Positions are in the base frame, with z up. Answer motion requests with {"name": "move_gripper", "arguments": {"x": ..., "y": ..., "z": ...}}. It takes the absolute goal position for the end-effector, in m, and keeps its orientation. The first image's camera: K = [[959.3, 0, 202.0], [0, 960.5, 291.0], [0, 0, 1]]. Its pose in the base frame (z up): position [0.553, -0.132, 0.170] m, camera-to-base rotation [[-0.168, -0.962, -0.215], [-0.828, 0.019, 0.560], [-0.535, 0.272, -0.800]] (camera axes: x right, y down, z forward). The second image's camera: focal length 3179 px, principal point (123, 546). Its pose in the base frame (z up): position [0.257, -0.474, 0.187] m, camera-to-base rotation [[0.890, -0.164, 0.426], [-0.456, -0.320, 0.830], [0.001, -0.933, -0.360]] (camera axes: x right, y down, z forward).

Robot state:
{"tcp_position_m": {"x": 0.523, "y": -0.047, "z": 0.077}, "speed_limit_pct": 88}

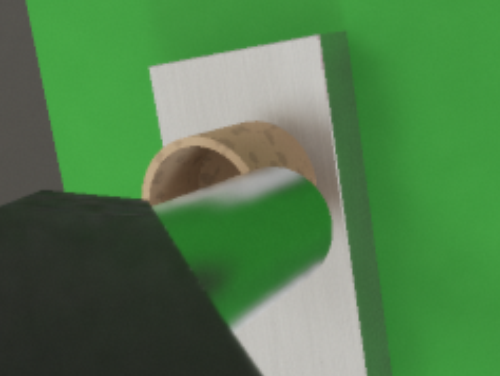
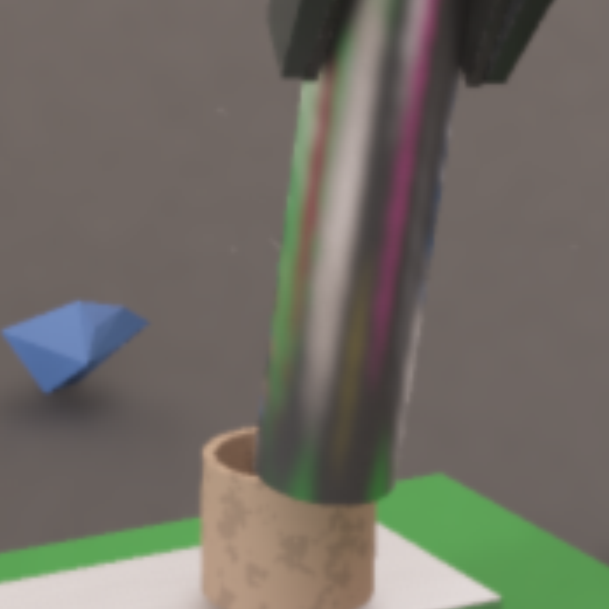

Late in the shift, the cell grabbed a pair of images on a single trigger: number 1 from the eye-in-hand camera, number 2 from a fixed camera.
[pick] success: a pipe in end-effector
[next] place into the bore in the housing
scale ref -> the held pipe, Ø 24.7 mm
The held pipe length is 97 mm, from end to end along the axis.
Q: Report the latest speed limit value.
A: 88%
